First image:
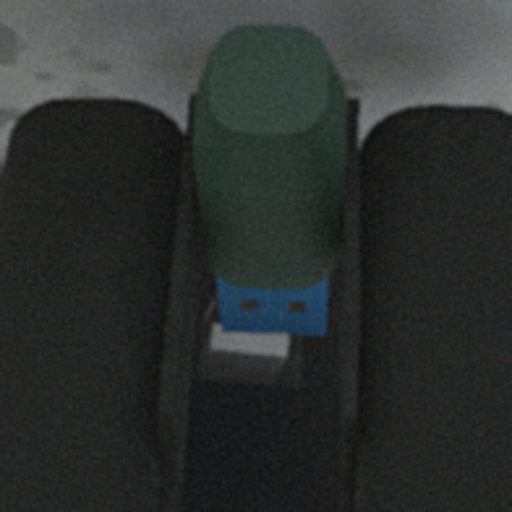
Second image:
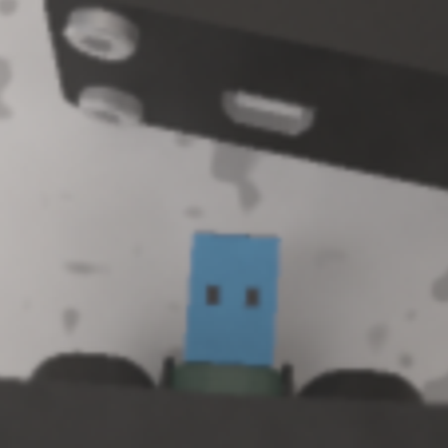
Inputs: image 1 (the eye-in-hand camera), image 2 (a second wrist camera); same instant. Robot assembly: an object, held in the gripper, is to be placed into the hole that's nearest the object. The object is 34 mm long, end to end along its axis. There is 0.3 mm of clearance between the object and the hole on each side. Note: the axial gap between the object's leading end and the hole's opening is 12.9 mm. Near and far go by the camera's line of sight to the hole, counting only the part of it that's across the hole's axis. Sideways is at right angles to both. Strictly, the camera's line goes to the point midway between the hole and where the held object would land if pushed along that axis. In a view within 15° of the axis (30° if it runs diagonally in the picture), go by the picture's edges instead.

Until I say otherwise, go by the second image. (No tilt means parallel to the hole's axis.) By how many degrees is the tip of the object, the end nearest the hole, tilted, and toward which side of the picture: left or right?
9° to the left

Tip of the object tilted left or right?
Left

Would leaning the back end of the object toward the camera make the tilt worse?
No

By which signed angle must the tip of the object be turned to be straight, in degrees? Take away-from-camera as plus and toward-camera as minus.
+5°

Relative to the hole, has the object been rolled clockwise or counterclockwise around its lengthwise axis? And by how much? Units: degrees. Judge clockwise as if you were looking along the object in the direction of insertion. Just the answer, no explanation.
1 degree counterclockwise

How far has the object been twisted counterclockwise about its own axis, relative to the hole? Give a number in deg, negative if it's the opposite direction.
1

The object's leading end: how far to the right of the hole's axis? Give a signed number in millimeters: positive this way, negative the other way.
-0.2

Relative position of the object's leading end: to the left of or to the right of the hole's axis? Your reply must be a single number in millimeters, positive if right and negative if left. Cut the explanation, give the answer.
-0.2
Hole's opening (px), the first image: x=251, y=337
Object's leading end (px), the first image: x=275, y=291
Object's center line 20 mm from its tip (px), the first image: x=271, y=175
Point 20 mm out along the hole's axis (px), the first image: x=286, y=260
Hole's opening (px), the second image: x=266, y=114
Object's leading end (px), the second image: x=236, y=240
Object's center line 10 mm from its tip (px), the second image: x=229, y=347
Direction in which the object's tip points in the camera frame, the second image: [0.07, -0.94, 0.32]
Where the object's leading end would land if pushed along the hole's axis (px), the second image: x=265, y=113
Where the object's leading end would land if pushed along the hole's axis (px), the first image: x=253, y=339
